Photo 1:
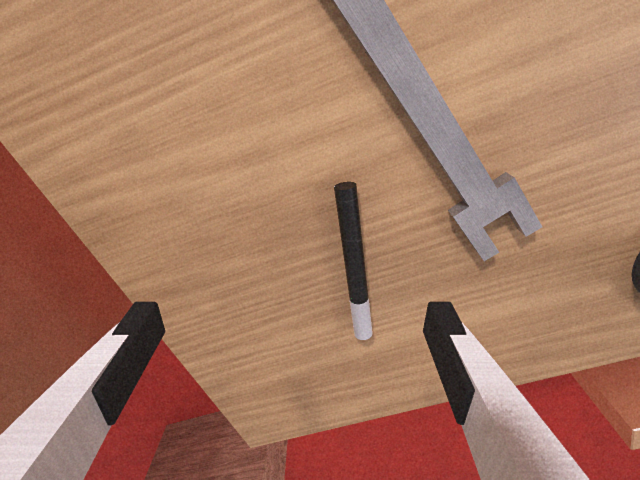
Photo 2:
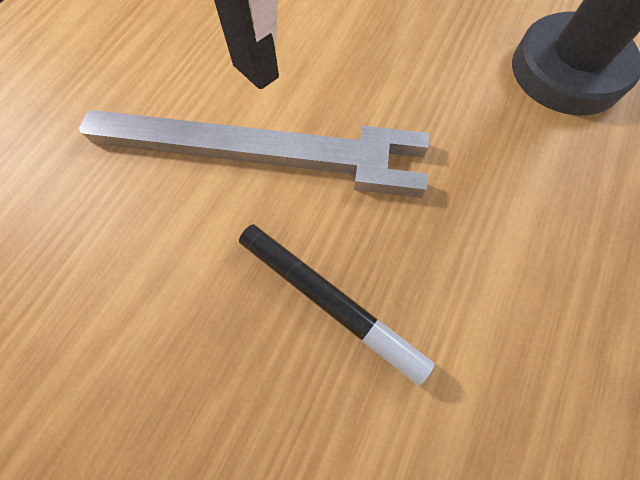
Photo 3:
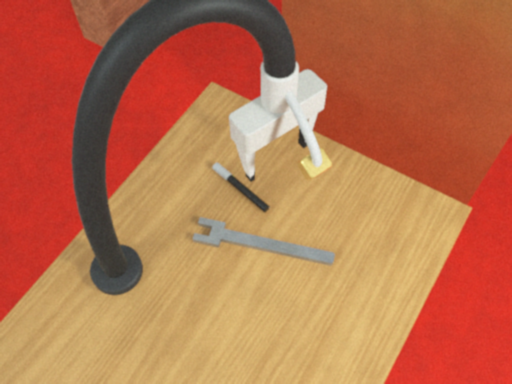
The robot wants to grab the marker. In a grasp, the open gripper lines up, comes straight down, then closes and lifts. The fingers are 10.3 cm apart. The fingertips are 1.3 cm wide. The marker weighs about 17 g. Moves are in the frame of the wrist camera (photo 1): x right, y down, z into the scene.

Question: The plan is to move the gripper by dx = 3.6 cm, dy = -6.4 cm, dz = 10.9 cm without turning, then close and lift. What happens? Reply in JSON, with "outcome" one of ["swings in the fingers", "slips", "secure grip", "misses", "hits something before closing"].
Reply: {"outcome": "secure grip"}
